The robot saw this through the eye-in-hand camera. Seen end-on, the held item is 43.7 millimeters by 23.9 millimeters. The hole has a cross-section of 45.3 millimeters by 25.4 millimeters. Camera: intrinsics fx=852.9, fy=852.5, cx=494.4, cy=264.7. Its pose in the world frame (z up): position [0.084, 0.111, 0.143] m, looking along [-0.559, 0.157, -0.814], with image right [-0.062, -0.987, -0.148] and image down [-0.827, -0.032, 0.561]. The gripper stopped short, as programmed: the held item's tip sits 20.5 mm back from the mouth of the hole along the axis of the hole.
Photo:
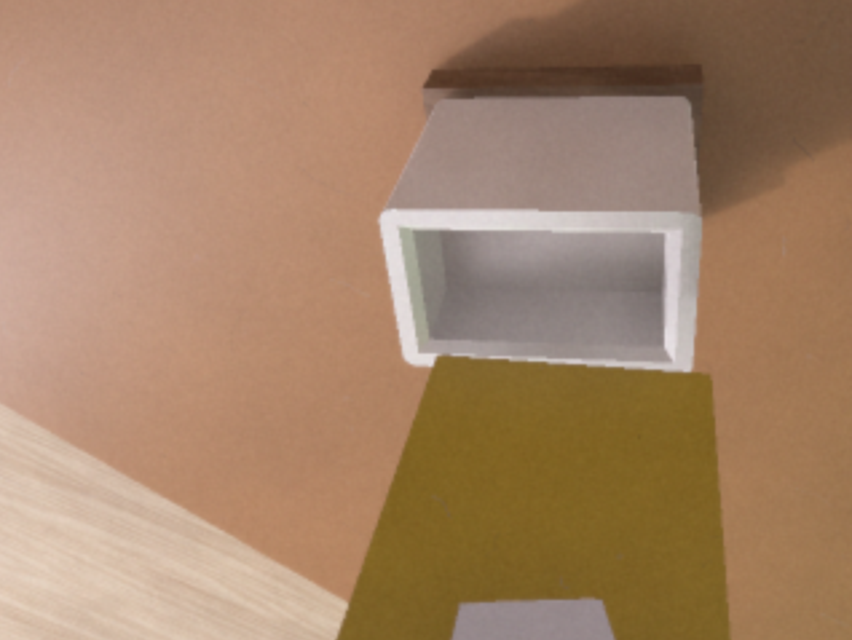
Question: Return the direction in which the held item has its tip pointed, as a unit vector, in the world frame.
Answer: [-0.03, -0.01, -1.00]
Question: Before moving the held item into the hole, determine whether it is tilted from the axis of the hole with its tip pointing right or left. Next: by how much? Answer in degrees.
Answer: Right, 1.1 degrees
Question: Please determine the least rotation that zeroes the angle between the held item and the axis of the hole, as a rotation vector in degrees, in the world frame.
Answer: [1, -2, 0]
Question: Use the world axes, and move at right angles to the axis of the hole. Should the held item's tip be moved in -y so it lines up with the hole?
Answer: No
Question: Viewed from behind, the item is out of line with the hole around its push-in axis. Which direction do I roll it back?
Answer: Counterclockwise
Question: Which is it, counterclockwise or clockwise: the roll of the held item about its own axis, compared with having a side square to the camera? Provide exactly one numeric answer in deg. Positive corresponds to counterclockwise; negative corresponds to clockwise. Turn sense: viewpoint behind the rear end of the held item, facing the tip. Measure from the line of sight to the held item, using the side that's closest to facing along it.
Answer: 5.4
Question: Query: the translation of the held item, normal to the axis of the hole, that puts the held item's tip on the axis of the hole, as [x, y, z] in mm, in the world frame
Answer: [9.8, 7.0, 0.0]
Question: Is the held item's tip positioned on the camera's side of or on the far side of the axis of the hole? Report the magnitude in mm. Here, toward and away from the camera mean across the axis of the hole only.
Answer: Far side, 8.8 mm
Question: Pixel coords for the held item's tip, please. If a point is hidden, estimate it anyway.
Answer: (570, 417)
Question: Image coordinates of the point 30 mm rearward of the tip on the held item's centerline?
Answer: (551, 565)
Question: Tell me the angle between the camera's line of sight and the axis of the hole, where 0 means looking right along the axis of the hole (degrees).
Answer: 36.8 degrees
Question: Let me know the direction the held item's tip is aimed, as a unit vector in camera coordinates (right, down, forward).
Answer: [0.16, -0.54, 0.83]
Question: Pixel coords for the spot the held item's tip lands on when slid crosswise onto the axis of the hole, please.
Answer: (526, 370)
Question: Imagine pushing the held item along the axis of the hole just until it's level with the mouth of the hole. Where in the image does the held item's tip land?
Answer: (578, 339)
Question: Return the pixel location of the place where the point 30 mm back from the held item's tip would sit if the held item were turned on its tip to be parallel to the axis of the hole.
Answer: (554, 569)
